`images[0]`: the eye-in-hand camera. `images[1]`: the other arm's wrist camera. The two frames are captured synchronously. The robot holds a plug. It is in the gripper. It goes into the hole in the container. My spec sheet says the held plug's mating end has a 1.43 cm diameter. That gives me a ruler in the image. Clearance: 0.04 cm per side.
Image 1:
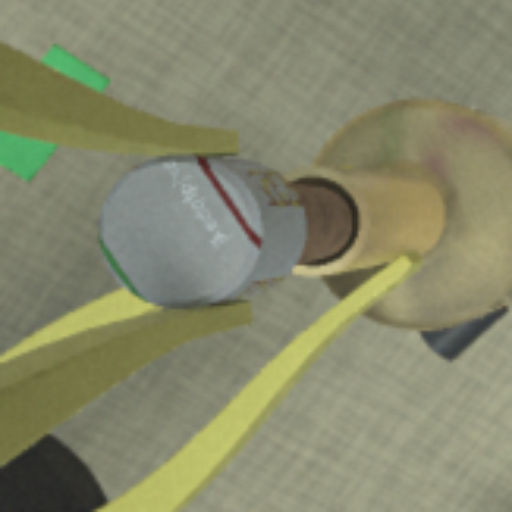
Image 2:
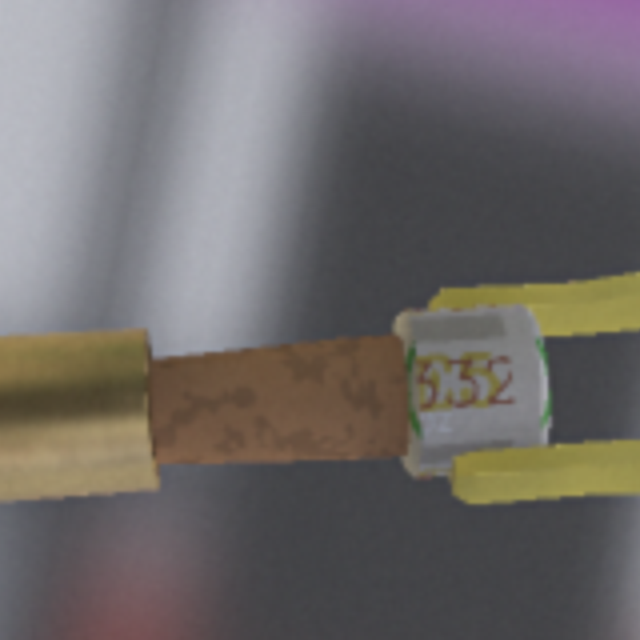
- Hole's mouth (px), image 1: [312, 221]
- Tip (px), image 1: [314, 222]
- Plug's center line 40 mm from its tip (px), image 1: [192, 230]
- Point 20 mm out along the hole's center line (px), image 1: [258, 225]
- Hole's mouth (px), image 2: [152, 408]
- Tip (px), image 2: [154, 411]
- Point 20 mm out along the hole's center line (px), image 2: [332, 396]
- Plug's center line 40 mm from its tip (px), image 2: [502, 388]
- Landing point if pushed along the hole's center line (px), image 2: [152, 411]
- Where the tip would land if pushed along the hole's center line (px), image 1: [314, 222]
